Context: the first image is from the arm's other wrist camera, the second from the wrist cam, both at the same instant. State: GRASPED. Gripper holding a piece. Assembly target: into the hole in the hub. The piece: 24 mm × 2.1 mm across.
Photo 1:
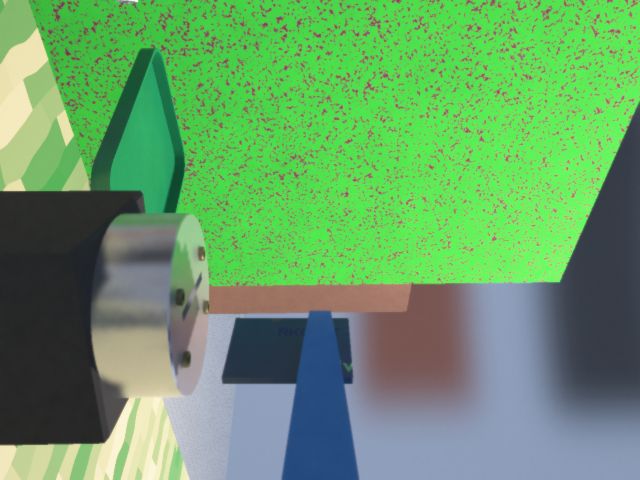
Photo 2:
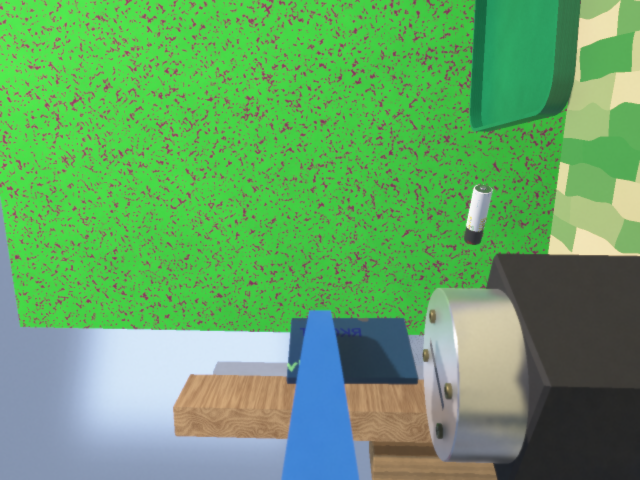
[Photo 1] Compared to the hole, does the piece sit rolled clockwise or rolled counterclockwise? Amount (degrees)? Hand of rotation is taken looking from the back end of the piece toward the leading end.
counterclockwise, 8 degrees
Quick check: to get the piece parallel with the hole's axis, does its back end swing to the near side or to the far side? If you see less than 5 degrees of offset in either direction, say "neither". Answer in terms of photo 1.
neither
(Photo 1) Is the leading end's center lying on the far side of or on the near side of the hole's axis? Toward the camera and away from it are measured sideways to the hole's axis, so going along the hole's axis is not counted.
far side
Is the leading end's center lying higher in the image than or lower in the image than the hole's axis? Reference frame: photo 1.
lower
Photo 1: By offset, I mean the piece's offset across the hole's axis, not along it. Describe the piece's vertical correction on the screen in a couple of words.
Move it up
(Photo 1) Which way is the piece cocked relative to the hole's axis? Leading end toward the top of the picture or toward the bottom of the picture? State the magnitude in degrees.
up, 1 degree
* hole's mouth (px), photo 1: (192, 294)
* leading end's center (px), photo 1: (229, 348)
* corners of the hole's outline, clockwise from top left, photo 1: (201, 271), (201, 279), (183, 322), (182, 312)
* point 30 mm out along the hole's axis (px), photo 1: (307, 293)
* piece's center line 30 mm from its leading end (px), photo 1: (343, 348)
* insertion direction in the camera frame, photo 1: [-1.00, 0.01, -0.03]
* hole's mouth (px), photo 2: (436, 372)
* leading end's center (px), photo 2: (410, 348)
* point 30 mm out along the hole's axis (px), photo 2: (331, 369)
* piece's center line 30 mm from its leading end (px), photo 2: (296, 348)
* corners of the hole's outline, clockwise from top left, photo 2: (430, 337), (444, 405), (442, 411), (429, 343)
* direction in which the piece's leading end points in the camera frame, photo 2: [1.00, 0.00, 0.00]
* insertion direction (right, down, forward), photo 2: [1.00, 0.02, -0.02]
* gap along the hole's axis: 9 mm
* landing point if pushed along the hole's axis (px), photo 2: (445, 349)
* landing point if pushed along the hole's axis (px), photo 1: (194, 348)
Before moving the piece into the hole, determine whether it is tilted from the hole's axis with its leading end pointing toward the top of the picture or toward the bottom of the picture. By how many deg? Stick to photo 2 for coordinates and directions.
up, 1 degree
